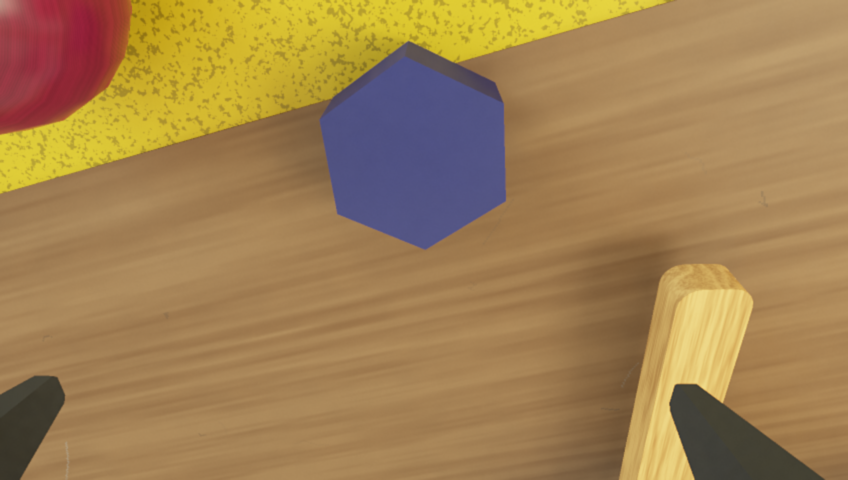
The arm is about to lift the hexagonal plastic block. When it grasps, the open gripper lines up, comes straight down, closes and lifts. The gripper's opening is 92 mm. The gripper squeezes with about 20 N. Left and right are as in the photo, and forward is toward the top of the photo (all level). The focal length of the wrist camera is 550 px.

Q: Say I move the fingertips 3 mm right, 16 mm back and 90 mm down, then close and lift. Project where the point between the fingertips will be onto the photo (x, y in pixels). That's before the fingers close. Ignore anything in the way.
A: (410, 215)

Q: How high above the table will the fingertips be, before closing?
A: 11 mm

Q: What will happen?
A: It slips out as the fingers close.

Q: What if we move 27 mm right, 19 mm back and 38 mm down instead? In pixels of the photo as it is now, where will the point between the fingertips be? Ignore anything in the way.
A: (506, 330)

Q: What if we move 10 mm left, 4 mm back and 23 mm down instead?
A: (327, 317)
